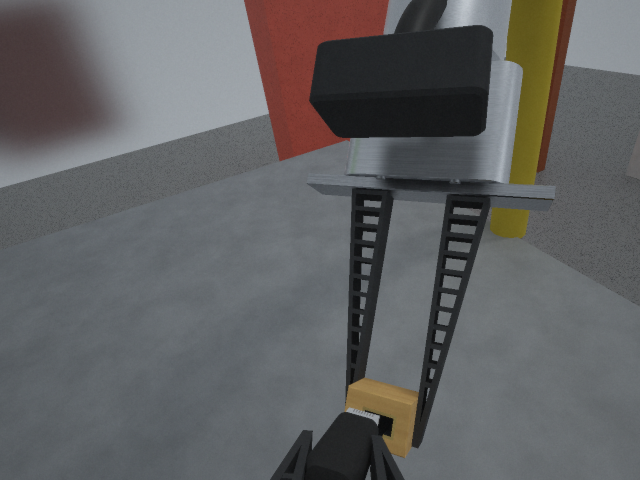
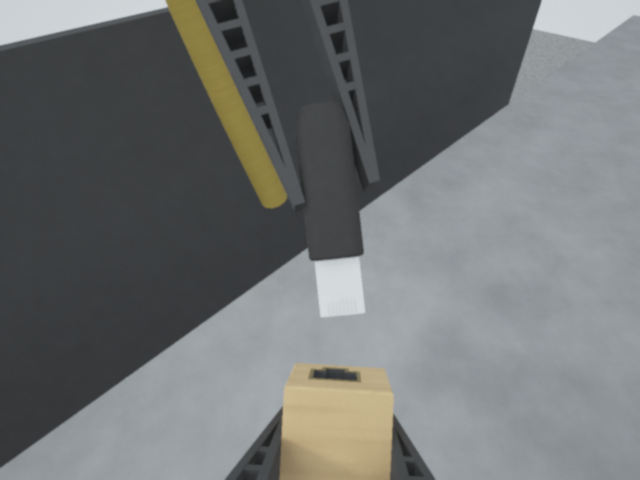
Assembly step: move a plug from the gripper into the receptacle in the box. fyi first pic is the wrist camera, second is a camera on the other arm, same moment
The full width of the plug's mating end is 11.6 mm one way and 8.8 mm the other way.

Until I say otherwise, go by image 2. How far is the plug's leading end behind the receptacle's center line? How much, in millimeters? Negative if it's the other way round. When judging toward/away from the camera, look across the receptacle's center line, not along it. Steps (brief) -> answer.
Image 2: tip at (343, 313), receptacle at (334, 375)
Image 1: tip at (362, 420), receptacle at (377, 423)
Let g be the gap along the axis, d the offset away from image 2's camera, and s the offset to the right in image 2
s ≈ 1.5 mm
In image 2 it looks 15.7 mm out along the axis: 0.95 g + 0.31 d = 15.7
In image 1 it looks 3.7 mm out along the axis: 0.36 g + 0.75 d + 0.56 s = 3.7
Solving: g = 18.1 mm, d = -4.9 mm
Answer: -4.9
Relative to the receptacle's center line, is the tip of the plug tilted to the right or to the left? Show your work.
Tip at (343, 313)
50 mm back along its center line: (323, 129)
If it were straight, that would be at (351, 128)
The difference has a component of 28.9 px to the left
At about 3.69 px/mm, that's 28.9 / 3.69 = 7.8 mm
Its tail end leans asin(7.8 / 50) = 9° that way, so its tip points to the right
Answer: Right
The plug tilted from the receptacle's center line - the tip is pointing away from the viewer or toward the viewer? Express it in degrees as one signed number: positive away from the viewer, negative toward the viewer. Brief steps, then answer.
If it were straight, the plug would be seen about 80° from end-on
It's seen about 81° from end-on
Its tail end leans 81 - 80 = 1° away from the viewer, so its tip points toward the viewer
Answer: -1
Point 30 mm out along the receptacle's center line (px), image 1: (353, 445)
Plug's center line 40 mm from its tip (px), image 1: (339, 463)
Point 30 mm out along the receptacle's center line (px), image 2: (340, 268)
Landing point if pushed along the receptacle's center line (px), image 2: (340, 381)
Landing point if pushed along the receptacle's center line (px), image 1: (376, 409)
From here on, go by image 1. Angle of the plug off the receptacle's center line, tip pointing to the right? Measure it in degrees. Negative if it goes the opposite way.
-9
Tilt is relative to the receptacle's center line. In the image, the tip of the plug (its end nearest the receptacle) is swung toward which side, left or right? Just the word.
left
